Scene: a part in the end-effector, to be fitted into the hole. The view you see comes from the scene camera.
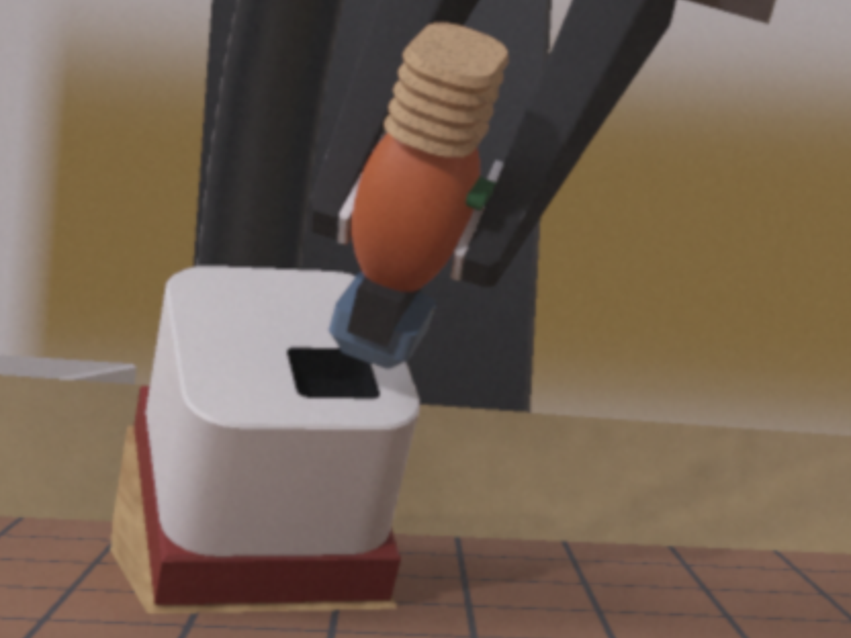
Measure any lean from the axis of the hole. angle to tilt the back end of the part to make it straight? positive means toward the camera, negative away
+2°
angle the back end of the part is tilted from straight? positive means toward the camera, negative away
-2°
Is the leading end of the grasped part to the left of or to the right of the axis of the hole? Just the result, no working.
right
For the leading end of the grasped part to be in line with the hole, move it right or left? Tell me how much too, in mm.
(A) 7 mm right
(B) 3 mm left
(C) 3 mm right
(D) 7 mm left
D
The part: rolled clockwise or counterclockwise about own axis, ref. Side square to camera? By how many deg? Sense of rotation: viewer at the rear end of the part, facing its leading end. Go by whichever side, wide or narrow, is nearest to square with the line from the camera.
10 degrees clockwise
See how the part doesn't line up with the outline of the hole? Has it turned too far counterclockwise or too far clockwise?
clockwise
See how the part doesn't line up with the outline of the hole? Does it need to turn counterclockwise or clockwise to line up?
counterclockwise
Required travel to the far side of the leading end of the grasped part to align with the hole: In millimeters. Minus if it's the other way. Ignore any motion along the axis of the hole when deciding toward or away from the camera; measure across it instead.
+2
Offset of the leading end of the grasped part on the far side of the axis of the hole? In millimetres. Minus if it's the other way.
-2
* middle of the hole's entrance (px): (333, 372)
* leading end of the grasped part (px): (373, 348)
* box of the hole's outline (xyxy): [284, 346, 382, 399]
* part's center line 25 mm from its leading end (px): (402, 246)
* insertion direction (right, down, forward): [-0.22, 0.88, 0.42]
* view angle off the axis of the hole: 55 degrees
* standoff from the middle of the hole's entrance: 9 mm
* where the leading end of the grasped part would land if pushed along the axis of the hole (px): (365, 383)
